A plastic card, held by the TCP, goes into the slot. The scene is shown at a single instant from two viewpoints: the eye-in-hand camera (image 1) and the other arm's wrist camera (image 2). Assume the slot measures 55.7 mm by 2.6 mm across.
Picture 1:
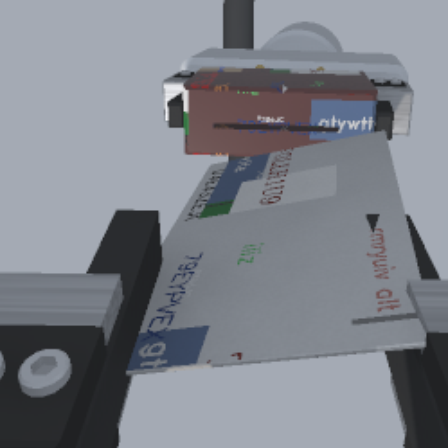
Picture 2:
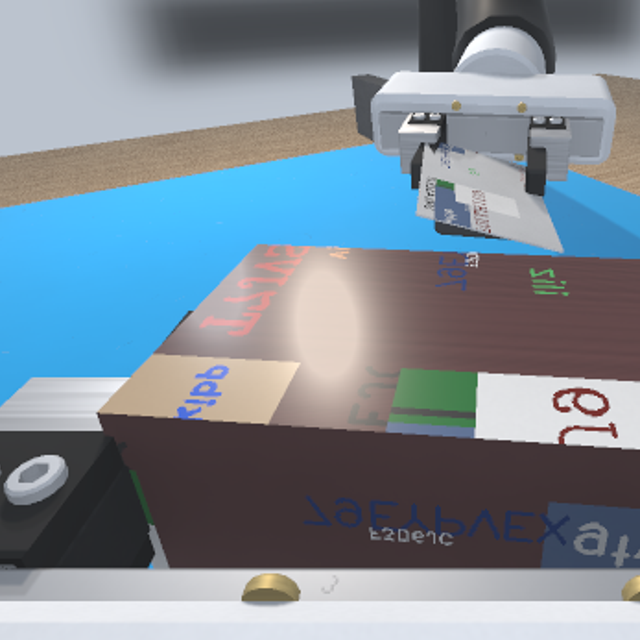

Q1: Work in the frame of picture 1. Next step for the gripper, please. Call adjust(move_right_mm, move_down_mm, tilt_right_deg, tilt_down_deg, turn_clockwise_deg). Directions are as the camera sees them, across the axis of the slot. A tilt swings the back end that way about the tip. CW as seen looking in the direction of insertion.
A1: adjust(-8.1, 13.4, 5, -3, 16)

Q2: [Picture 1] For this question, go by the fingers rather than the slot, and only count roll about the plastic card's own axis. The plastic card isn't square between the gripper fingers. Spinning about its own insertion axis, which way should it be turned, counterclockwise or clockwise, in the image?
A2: clockwise
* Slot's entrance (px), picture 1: (275, 127)
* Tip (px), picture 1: (294, 149)
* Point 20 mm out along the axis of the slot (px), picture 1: (273, 141)
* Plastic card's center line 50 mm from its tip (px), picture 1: (274, 235)
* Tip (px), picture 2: (491, 234)
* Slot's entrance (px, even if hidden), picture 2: (454, 308)
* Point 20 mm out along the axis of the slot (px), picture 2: (460, 265)
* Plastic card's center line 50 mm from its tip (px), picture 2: (482, 180)
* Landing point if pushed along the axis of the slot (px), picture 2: (488, 360)
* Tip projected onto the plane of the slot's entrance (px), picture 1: (294, 98)
